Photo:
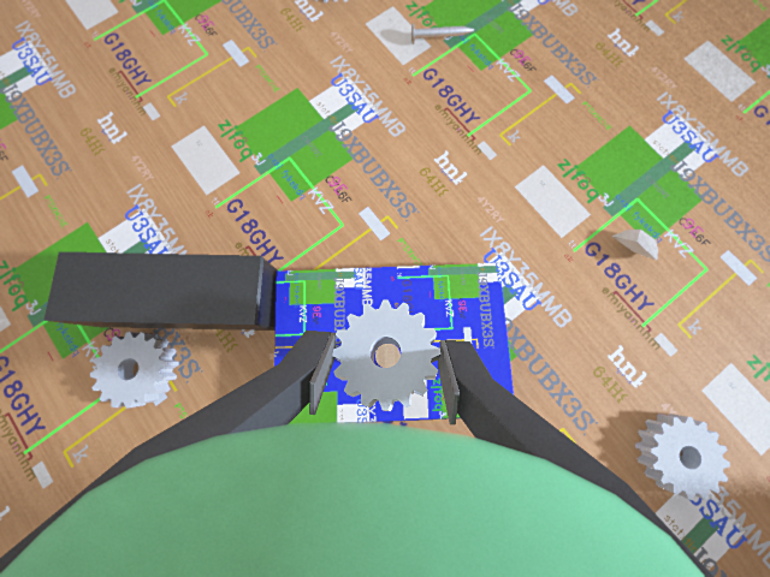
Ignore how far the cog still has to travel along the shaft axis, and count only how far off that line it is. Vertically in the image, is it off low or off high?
Low

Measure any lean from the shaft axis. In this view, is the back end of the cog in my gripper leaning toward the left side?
Yes

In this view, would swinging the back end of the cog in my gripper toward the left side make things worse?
Yes

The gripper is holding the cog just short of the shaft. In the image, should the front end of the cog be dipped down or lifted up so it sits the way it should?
up
